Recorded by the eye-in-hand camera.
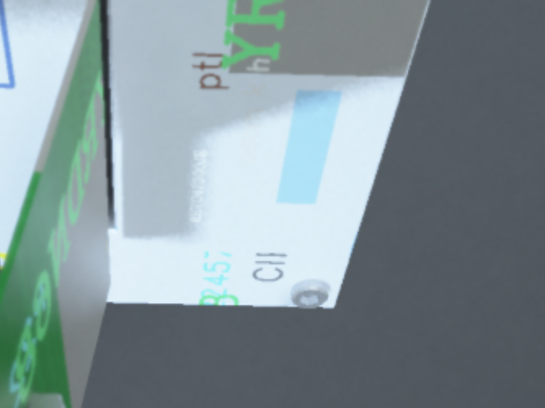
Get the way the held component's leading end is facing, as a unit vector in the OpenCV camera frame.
[0.17, -0.85, 0.50]
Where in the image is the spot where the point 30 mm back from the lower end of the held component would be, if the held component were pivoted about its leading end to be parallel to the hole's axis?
(91, 348)
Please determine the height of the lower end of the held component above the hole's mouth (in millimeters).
9.2 mm
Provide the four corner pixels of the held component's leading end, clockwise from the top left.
(91, 0), (99, 1), (110, 277), (105, 277)
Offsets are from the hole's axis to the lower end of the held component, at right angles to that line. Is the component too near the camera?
No
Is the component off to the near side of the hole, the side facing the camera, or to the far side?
far
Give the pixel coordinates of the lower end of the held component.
(102, 163)
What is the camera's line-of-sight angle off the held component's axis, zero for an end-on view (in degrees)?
48°
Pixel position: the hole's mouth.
(105, 104)
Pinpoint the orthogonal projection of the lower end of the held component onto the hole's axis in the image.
(102, 152)
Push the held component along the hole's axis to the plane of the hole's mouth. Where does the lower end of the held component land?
(105, 115)
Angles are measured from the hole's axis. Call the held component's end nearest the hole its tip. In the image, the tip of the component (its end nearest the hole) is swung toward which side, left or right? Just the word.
right
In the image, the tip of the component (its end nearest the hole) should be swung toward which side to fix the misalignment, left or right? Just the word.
left
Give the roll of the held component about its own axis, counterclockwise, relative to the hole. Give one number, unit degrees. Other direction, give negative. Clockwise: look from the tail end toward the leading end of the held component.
0
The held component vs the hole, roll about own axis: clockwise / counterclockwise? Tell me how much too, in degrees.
0°
